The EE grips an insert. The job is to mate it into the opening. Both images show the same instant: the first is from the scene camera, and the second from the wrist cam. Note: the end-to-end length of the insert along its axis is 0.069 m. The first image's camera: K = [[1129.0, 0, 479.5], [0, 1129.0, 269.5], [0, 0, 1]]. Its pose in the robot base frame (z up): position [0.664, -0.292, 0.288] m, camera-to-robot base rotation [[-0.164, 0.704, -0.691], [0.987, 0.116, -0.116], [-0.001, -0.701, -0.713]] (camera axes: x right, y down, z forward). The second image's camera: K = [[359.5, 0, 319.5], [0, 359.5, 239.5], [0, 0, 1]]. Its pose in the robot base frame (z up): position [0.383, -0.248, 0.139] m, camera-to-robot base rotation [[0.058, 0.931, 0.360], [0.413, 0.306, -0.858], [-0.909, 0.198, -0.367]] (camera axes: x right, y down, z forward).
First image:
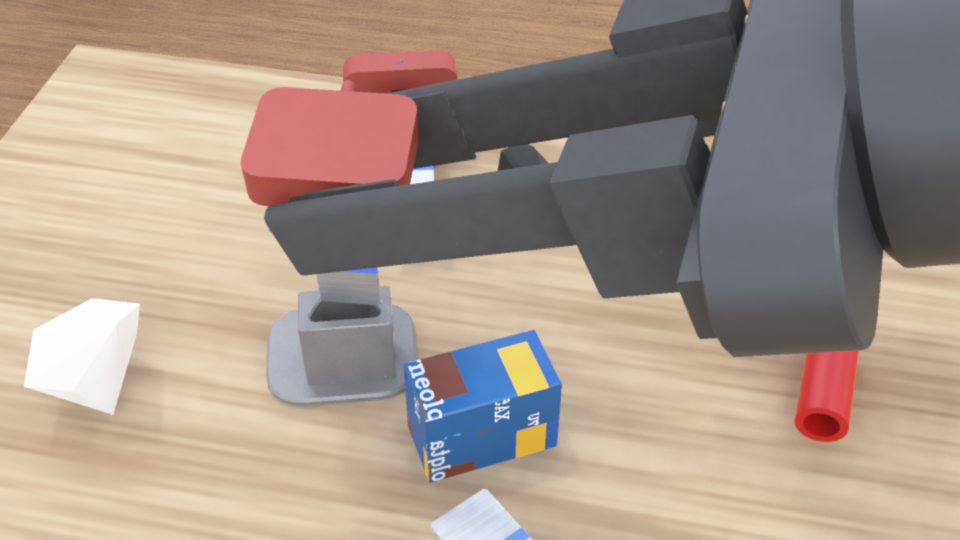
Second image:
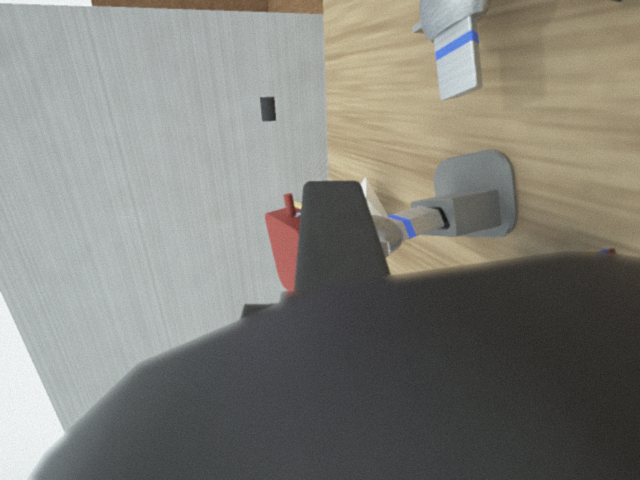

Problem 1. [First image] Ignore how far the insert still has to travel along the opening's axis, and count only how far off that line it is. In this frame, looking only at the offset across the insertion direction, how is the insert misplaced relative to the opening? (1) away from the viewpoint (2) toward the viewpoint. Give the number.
1
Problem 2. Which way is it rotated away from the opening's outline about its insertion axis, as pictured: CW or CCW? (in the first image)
CW
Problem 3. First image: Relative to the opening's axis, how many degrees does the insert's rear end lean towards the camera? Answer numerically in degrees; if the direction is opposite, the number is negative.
5
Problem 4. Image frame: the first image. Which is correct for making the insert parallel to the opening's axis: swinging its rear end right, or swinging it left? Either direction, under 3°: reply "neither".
neither
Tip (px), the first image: [352, 294]
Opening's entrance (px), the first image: [344, 307]
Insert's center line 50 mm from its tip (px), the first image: [337, 183]
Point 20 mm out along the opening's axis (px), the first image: [338, 261]
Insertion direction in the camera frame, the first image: [0.00, 0.70, 0.71]
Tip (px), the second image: [429, 214]
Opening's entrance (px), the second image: [431, 218]
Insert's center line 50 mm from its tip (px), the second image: [331, 247]
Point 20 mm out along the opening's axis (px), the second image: [395, 226]
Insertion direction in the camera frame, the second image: [0.91, -0.20, 0.37]
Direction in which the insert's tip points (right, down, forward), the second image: [0.89, -0.29, 0.35]
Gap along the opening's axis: 0.0032 m
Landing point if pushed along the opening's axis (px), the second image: [435, 213]
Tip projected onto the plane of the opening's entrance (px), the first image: [353, 301]
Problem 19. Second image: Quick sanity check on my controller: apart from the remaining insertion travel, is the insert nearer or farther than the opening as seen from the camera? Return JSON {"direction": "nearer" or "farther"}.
{"direction": "nearer"}
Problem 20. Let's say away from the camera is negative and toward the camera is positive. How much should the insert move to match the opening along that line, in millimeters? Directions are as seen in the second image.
-3.0 mm
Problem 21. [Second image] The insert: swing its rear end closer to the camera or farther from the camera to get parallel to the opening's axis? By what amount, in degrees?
Closer, 1°
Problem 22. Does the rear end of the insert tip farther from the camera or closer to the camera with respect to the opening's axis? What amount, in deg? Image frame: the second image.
Farther, 1°
